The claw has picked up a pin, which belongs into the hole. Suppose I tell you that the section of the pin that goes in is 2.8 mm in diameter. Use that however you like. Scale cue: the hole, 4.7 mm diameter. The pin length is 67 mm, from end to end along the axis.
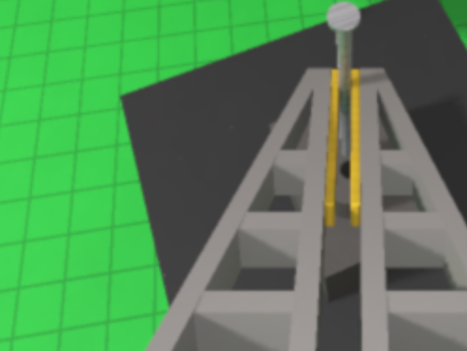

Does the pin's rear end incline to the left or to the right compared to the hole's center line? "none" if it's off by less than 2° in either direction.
none
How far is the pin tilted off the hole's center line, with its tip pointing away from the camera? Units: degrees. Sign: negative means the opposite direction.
0
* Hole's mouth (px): x=350, y=168
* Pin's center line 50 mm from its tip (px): x=344, y=60
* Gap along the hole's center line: 9 mm
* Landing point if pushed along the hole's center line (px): x=347, y=171
